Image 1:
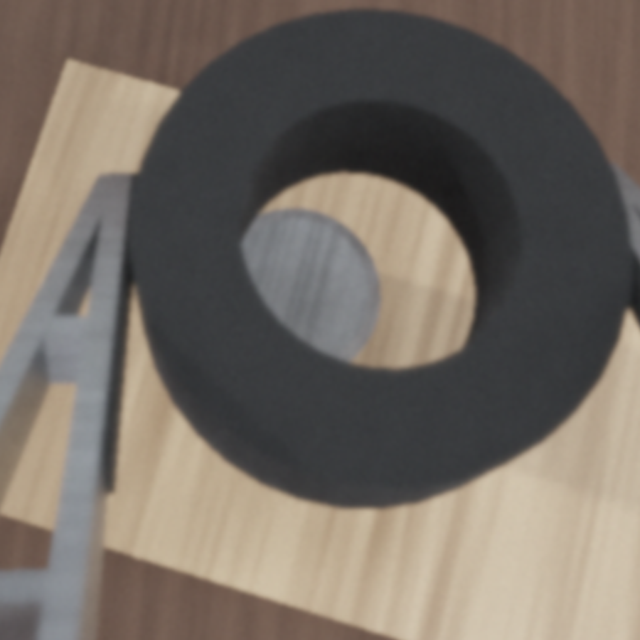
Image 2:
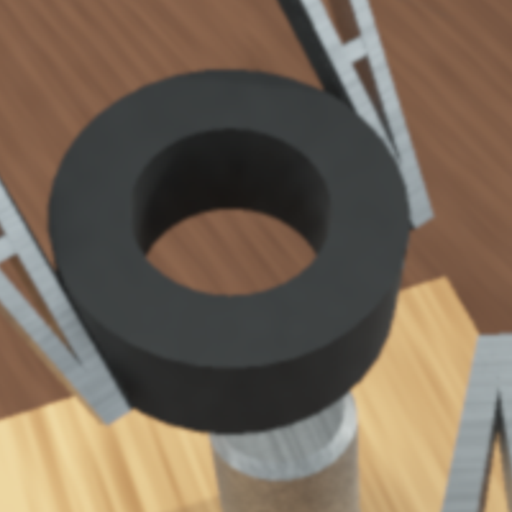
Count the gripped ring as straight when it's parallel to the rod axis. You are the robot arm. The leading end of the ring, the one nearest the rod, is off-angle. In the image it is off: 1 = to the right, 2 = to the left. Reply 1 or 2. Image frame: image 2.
2
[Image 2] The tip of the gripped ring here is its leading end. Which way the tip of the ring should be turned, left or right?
It should be turned to the right.
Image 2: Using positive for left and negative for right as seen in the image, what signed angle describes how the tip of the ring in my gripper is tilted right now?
4°
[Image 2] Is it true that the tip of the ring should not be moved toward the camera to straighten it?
No
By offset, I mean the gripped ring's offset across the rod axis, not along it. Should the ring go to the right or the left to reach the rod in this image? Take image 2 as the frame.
The right
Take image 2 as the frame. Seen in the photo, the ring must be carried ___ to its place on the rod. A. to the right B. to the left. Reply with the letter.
A
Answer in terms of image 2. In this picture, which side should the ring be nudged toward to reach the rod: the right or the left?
It should be nudged toward the right.
